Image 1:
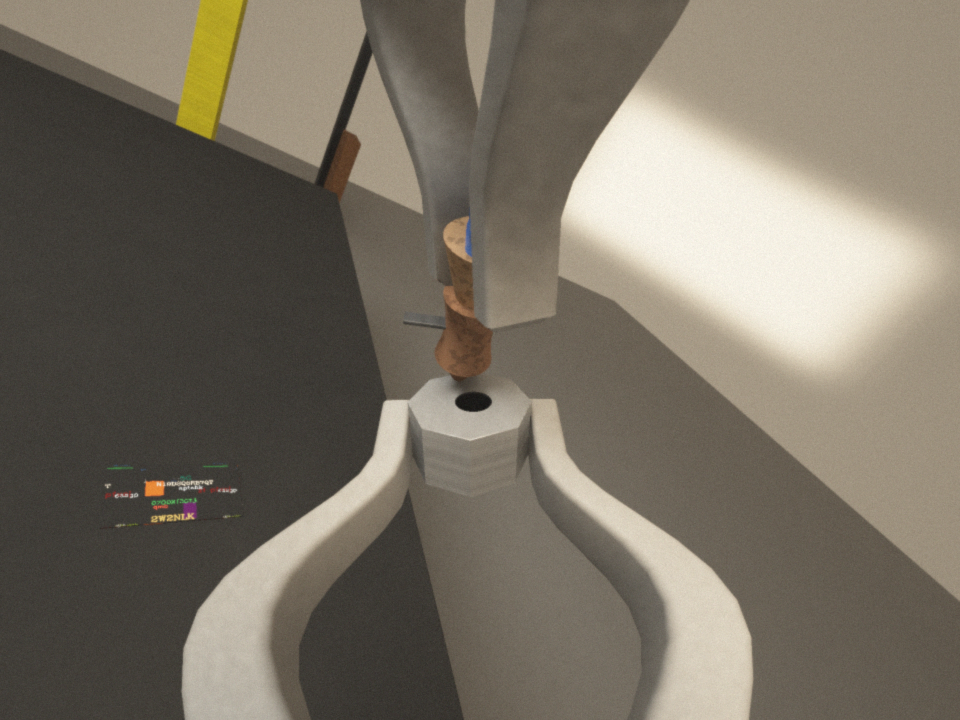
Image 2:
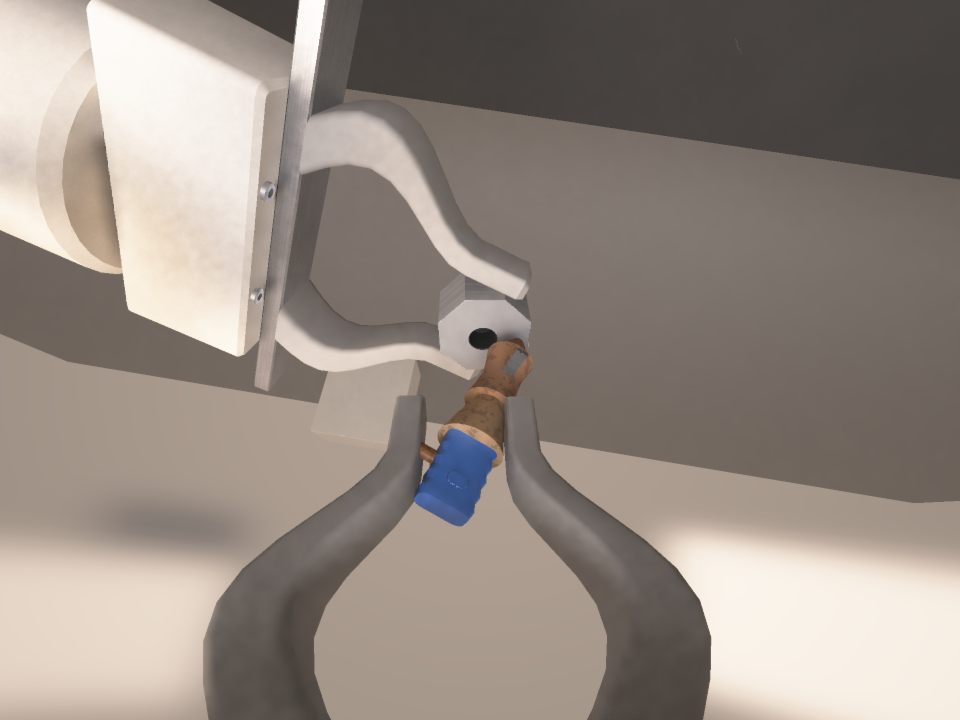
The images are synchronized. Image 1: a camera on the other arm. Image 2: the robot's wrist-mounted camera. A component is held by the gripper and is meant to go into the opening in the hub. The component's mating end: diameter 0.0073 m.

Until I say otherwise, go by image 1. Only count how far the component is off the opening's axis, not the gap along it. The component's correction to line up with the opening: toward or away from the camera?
Toward
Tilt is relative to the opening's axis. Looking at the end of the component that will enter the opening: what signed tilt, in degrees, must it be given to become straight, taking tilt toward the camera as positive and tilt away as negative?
20°
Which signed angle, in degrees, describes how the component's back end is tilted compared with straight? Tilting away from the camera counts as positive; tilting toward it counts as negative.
-20°
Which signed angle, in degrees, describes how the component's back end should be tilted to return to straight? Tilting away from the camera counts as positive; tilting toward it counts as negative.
+20°
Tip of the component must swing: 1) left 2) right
2
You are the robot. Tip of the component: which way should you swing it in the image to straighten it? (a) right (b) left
a
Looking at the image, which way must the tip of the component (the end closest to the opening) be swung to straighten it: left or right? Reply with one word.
right
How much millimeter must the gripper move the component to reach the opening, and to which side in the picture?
4 mm to the right
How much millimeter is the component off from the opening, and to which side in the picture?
4 mm to the left
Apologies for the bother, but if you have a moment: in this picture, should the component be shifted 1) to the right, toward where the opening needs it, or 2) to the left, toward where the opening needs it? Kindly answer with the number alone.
1
